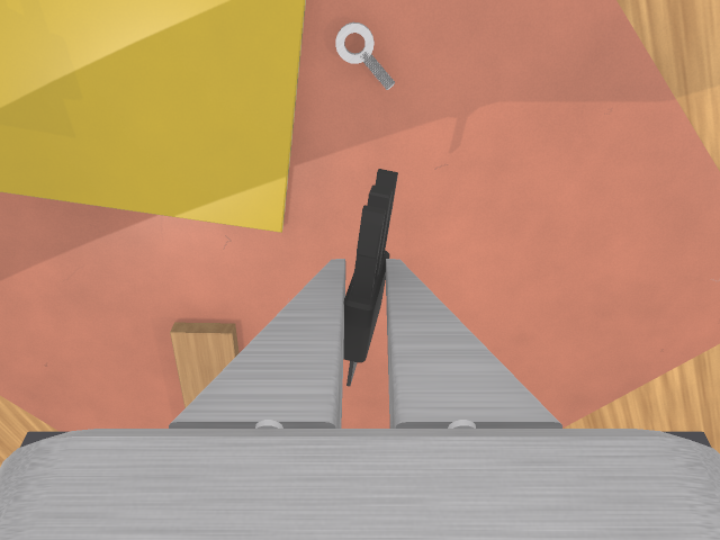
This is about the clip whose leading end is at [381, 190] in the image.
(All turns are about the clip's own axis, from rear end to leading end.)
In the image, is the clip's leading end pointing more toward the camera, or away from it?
Toward
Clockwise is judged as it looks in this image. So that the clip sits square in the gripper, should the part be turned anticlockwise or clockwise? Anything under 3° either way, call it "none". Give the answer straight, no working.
Anticlockwise
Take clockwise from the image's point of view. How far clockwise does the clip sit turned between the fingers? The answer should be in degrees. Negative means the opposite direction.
12
